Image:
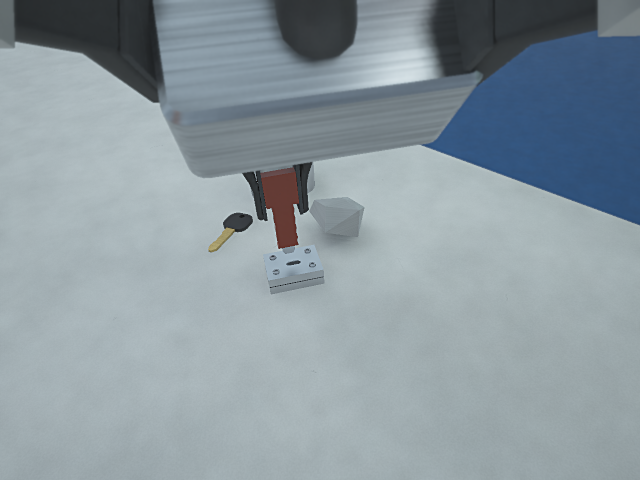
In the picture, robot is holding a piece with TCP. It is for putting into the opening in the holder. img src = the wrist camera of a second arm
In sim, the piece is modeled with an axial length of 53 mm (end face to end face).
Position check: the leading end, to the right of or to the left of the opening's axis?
Left
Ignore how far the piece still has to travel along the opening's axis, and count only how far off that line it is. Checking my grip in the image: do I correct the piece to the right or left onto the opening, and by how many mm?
Right, 1.8 mm
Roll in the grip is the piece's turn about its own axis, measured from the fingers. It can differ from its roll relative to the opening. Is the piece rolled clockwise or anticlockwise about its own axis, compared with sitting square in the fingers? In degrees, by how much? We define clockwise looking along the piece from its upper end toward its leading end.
Unclear from this view: somewhere between 6° clockwise and 23° anticlockwise. A closer look or another angle would help.
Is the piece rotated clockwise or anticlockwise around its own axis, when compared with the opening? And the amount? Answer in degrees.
Hard to tell from this view: probably between 24° clockwise and 5° anticlockwise. I'd look again from closer, or from another side.
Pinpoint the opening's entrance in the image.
[293, 262]
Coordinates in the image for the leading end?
[289, 252]
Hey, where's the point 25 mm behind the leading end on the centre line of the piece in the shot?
[284, 217]
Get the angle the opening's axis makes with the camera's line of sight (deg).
49
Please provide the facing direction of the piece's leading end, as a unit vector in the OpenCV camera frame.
[0.08, 0.79, 0.61]
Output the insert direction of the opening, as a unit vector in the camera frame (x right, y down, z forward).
[0.06, 0.78, 0.62]
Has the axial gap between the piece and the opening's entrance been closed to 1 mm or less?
No
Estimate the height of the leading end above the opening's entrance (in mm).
7.9
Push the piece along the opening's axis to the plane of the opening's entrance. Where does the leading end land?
[290, 262]
